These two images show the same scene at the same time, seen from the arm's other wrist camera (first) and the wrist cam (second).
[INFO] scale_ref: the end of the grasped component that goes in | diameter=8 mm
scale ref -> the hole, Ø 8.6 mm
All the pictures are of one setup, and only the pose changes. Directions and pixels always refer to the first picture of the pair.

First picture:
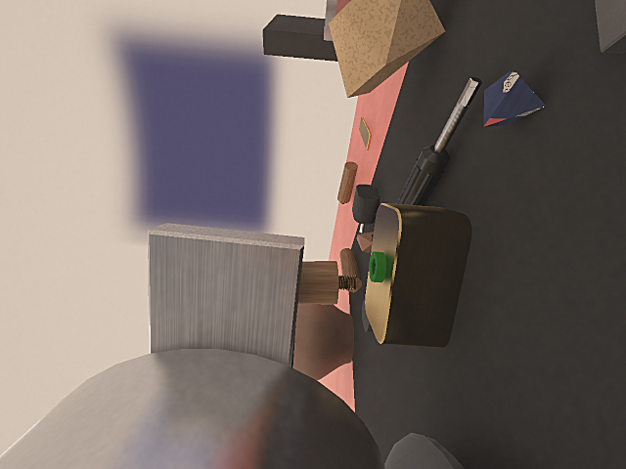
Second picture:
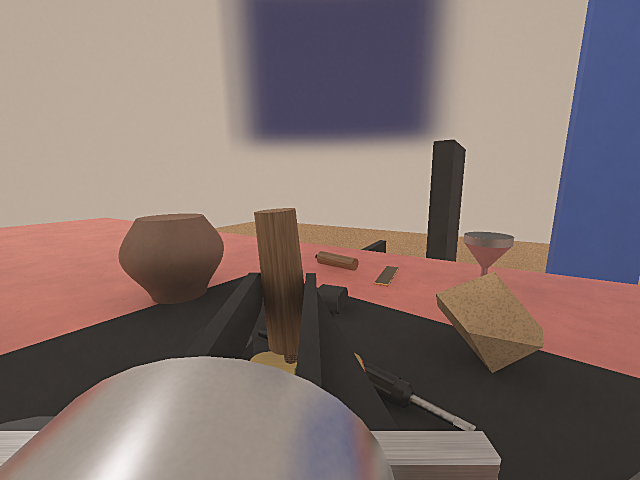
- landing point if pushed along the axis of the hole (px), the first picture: (371, 283)
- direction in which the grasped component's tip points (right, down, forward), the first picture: [1.00, 0.01, 0.02]

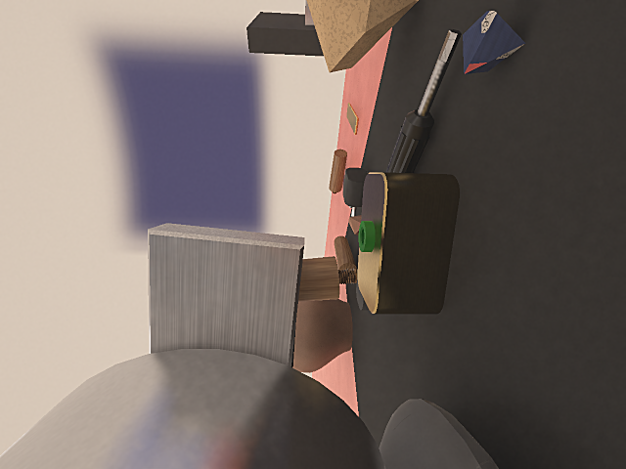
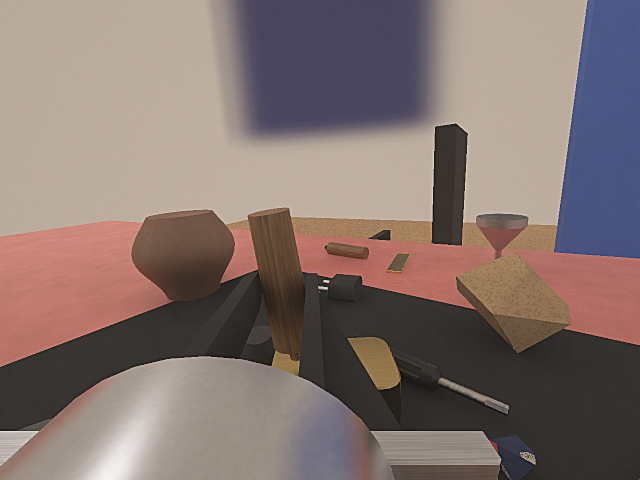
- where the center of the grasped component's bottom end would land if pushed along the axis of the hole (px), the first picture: (359, 275)
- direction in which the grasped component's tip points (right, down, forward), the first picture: [1.00, -0.07, 0.05]
